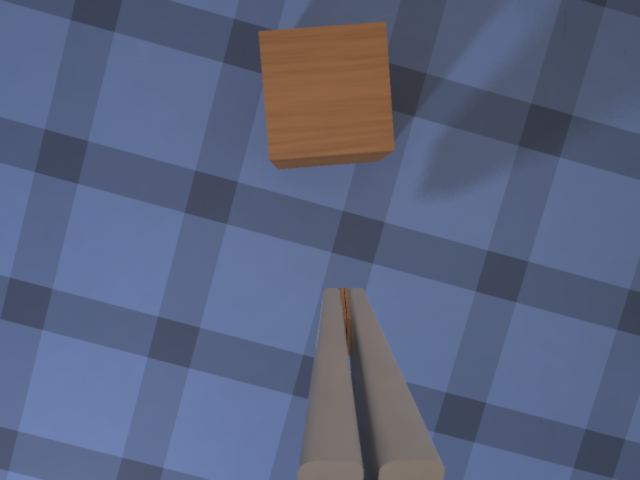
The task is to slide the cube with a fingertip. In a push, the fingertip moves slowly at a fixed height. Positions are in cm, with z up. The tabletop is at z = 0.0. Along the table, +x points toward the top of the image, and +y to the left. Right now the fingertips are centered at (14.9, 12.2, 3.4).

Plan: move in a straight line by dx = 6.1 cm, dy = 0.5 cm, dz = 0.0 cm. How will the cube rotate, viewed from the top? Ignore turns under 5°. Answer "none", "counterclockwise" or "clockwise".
none

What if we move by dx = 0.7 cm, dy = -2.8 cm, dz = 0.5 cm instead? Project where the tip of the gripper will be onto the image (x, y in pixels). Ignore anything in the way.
(433, 285)
